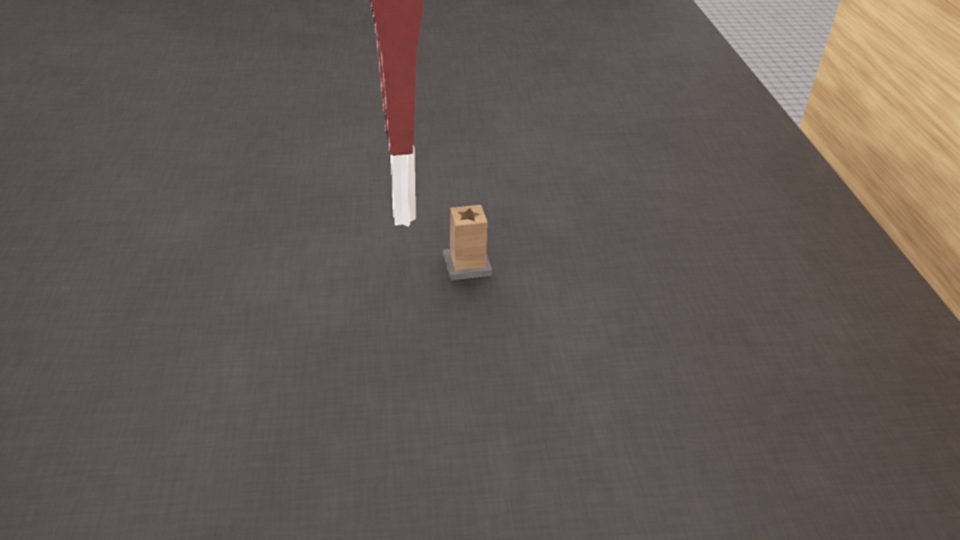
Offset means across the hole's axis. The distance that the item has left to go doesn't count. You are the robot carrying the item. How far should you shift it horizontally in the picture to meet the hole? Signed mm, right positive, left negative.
+39 mm
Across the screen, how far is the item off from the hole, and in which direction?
39 mm to the left
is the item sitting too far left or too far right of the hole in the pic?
too far left
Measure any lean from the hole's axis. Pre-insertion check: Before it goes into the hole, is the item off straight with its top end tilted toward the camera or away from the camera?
Its top end is tilted 2.4° toward the camera.
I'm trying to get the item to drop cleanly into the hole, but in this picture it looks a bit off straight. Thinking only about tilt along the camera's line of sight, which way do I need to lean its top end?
Away from the camera
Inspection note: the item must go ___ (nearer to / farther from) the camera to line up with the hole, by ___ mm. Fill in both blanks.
Farther from, 7 mm
